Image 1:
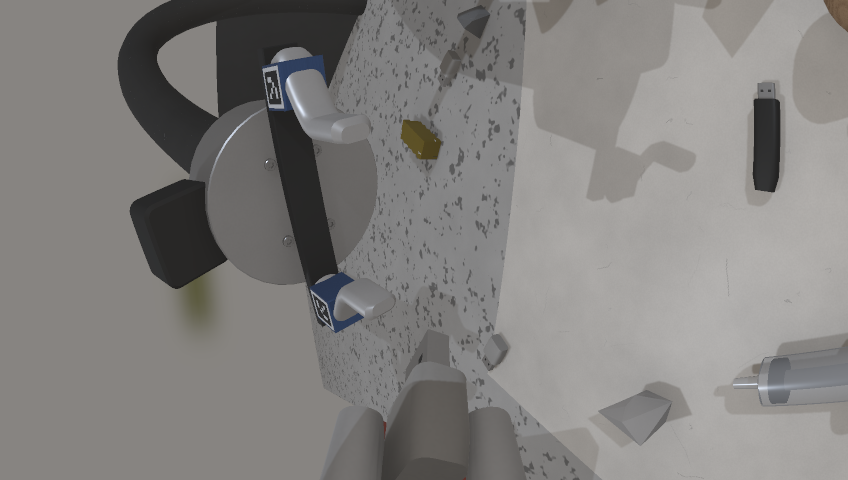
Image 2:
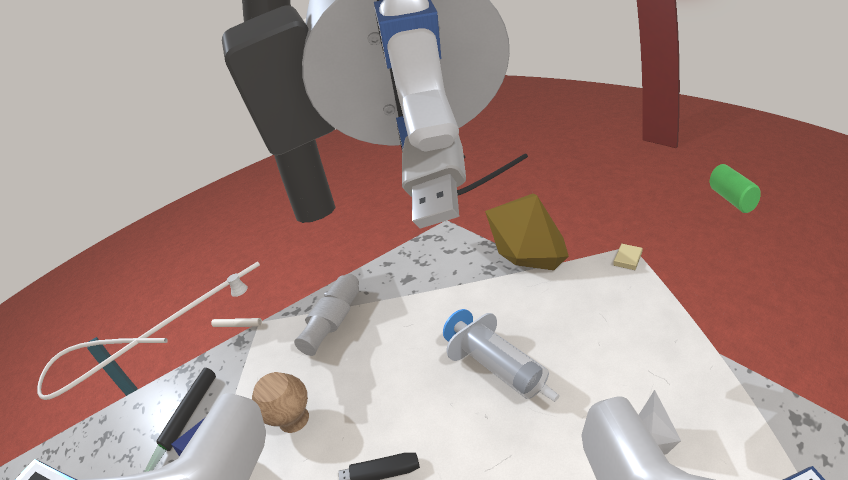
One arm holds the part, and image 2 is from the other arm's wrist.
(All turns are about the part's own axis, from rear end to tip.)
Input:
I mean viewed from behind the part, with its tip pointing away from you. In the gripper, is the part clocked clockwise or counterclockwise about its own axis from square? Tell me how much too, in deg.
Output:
clockwise, 22.1°

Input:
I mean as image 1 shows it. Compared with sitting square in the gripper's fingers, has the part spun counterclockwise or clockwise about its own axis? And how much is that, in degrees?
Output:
clockwise, 22.1°

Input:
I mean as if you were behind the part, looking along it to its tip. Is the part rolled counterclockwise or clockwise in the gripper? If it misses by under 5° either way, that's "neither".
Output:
clockwise

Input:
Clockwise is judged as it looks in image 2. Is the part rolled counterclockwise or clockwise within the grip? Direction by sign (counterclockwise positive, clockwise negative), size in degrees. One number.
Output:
22.1
